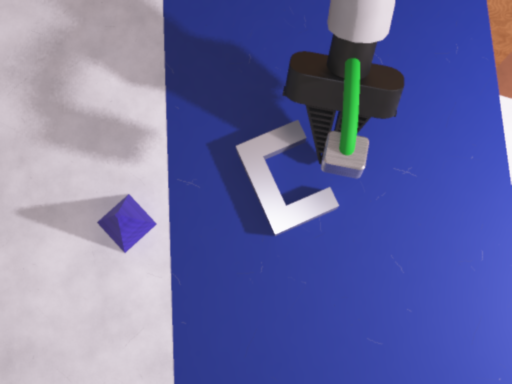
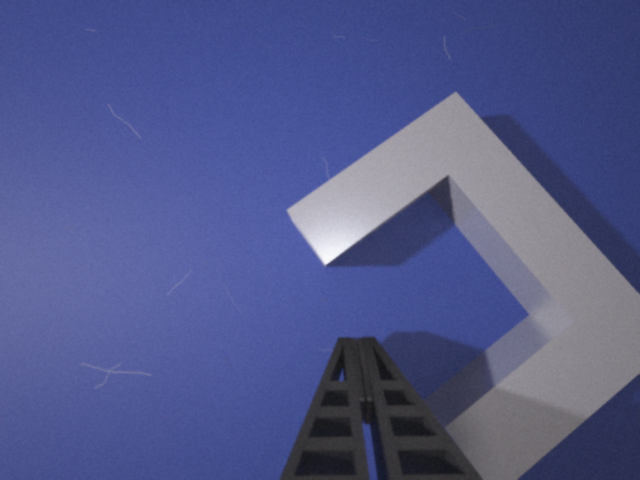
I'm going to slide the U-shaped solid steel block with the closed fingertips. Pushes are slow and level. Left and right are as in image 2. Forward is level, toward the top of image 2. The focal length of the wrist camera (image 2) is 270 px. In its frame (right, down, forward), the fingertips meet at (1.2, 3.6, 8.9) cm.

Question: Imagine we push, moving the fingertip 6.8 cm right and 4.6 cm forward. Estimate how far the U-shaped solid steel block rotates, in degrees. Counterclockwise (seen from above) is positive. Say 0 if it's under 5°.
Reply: 0
